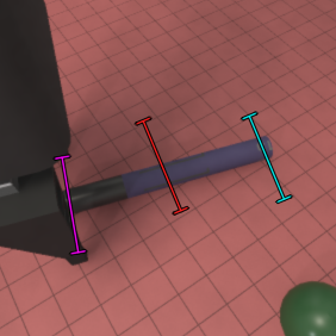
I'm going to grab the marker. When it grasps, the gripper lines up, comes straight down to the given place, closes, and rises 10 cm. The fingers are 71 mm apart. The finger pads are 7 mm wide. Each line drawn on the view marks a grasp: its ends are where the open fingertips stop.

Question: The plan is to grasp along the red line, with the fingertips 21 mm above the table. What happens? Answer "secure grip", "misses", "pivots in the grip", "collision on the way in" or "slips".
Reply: misses
